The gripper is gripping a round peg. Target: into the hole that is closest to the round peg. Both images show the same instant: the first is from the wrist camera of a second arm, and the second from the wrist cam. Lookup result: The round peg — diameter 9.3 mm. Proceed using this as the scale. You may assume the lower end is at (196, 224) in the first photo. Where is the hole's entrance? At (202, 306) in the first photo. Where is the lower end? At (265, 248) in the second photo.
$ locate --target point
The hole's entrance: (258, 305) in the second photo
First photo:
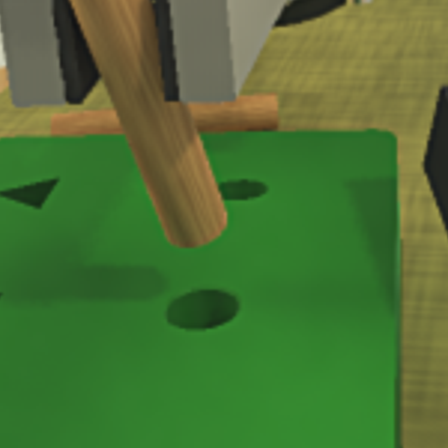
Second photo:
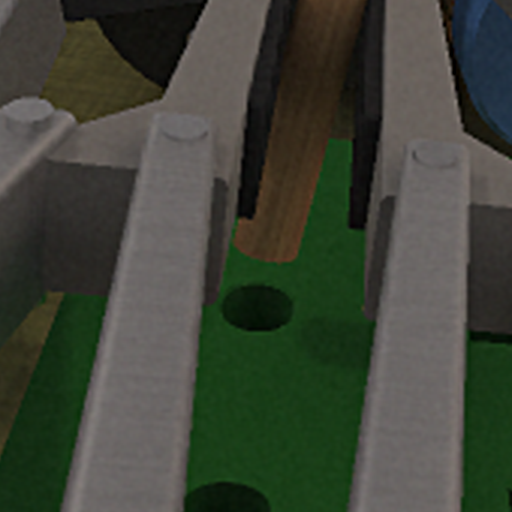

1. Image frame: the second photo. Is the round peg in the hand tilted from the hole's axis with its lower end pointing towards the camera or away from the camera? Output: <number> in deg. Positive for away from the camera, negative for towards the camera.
-15
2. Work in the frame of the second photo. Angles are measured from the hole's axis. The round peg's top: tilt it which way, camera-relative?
Toward the camera.
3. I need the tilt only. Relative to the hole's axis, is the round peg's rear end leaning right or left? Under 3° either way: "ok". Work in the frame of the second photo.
right
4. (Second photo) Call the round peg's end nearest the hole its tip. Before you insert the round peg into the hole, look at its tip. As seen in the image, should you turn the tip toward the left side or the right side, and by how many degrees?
The right side, 8 degrees
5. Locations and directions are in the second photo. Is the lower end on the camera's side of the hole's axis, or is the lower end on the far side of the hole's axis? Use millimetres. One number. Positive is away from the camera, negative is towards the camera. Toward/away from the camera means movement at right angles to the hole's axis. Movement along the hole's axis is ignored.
-2.5
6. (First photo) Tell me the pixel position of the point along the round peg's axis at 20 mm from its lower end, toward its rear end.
(155, 117)
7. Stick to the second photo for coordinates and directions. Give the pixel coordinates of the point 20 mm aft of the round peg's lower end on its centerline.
(301, 115)
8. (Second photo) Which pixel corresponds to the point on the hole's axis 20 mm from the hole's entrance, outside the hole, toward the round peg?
(270, 191)
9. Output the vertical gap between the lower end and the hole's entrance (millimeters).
12.0
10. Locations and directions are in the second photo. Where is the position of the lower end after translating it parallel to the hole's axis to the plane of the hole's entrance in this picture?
(257, 316)
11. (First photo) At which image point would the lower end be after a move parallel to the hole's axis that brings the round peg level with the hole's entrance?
(204, 297)
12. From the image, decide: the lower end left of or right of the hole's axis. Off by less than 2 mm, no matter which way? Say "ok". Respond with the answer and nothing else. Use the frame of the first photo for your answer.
ok
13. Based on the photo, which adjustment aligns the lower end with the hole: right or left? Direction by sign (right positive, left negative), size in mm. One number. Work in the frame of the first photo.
-0.4
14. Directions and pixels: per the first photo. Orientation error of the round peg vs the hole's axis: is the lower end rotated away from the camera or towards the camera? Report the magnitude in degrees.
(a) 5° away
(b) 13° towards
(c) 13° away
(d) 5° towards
c
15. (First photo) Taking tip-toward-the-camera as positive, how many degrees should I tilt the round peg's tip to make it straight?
13 degrees
